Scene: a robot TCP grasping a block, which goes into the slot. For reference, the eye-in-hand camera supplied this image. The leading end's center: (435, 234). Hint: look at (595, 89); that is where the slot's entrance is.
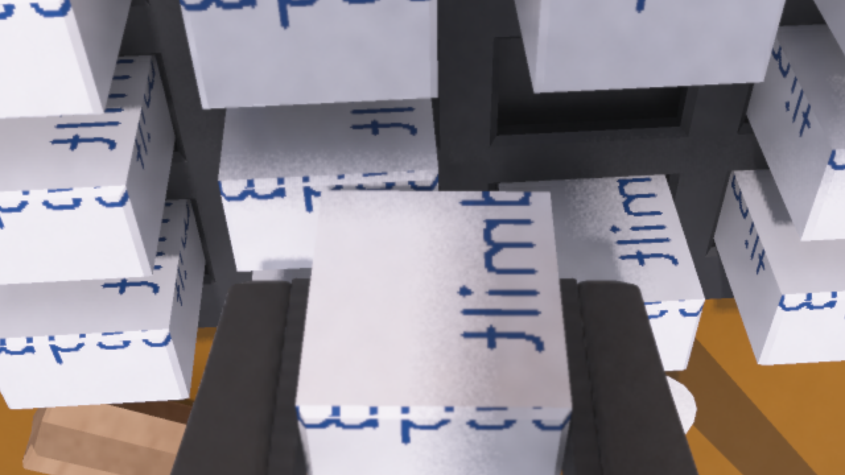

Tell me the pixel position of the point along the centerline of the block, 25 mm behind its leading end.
(433, 428)
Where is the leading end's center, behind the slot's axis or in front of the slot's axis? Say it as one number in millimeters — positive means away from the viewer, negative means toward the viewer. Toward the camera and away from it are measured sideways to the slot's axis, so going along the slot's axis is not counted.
-6
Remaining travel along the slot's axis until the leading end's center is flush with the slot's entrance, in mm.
26 mm
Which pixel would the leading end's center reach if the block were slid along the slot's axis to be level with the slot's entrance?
(421, 87)
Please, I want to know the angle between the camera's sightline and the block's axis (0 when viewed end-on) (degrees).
45.9 degrees
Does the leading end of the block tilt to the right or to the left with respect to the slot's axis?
right
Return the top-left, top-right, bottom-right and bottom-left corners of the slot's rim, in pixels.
(501, 44), (701, 34), (681, 131), (497, 140)
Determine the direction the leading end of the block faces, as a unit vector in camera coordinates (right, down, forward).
[0.01, -0.72, 0.70]
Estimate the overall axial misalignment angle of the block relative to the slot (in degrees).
4.2 degrees
